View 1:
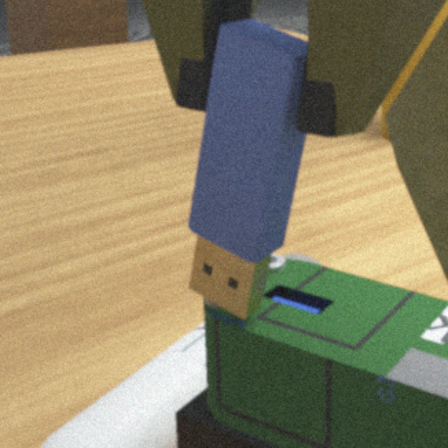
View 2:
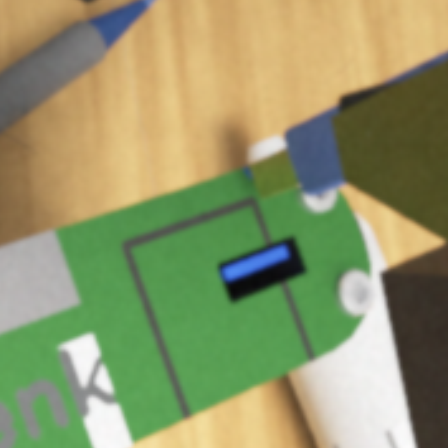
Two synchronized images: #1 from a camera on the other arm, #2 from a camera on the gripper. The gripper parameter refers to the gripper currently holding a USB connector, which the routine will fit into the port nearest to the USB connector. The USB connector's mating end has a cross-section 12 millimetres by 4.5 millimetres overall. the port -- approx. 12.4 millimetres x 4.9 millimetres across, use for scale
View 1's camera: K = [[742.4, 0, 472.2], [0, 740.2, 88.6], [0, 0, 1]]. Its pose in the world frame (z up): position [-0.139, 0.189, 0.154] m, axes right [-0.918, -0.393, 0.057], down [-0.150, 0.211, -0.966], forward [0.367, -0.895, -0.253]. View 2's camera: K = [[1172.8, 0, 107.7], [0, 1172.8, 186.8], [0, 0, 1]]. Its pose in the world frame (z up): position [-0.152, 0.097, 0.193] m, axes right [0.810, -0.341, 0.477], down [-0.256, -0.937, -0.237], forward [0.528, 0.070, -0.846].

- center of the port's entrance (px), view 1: (298, 298)
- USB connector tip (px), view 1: (224, 298)
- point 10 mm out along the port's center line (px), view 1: (298, 247)
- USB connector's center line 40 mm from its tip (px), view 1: (264, 81)
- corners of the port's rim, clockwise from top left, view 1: (260, 296), (278, 284), (335, 301), (319, 314)
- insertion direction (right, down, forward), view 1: [-0.06, 0.97, 0.25]
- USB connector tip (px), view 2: (296, 167)
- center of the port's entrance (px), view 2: (263, 268)
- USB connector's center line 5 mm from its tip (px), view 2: (315, 159)
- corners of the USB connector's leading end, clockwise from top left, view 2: (246, 164), (331, 135), (344, 170), (260, 200)
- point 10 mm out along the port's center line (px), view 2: (316, 252)
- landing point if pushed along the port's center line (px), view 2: (281, 173)
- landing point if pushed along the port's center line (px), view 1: (225, 314)

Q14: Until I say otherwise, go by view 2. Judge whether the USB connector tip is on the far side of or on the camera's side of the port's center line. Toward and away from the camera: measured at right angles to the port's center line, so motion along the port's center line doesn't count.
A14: far side

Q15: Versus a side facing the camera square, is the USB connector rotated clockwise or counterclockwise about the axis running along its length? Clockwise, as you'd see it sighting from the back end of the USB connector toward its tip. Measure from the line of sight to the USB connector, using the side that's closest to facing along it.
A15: clockwise

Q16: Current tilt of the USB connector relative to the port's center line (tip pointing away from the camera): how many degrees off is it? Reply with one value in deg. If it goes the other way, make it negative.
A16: 12

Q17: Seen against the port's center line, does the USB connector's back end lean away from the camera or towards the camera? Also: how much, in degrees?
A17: towards, 12°

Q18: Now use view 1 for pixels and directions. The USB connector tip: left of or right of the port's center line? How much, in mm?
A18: left, 12.2 mm

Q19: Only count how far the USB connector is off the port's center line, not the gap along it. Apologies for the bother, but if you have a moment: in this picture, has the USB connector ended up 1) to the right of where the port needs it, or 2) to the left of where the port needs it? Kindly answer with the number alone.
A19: 2

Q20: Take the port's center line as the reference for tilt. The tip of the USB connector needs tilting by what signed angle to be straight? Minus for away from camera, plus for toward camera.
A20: +7°

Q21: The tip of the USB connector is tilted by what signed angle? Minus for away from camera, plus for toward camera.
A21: -7°
